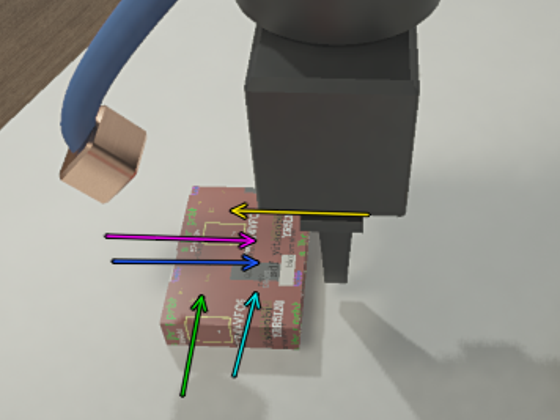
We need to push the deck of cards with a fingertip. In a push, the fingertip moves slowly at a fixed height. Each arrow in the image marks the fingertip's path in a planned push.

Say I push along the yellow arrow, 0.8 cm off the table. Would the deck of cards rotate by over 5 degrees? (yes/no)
yes
